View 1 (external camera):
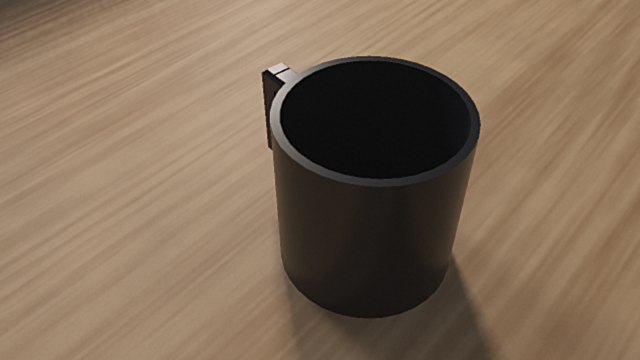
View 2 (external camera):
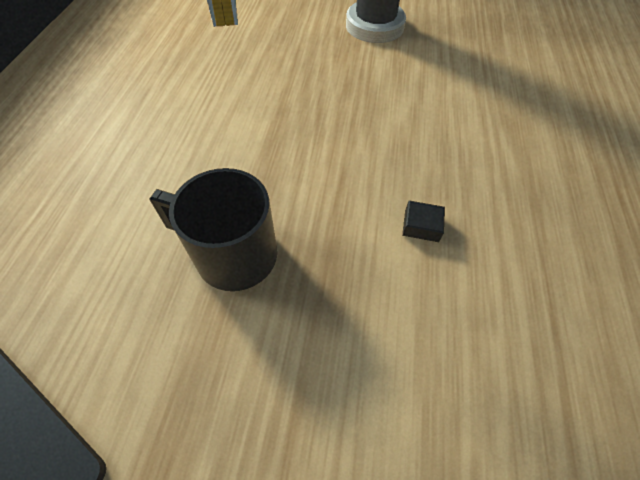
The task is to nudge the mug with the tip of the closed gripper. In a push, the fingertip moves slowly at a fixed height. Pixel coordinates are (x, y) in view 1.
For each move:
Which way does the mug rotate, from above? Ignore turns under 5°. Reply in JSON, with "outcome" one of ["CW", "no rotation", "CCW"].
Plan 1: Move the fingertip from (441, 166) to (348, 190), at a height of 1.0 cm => {"outcome": "CCW"}
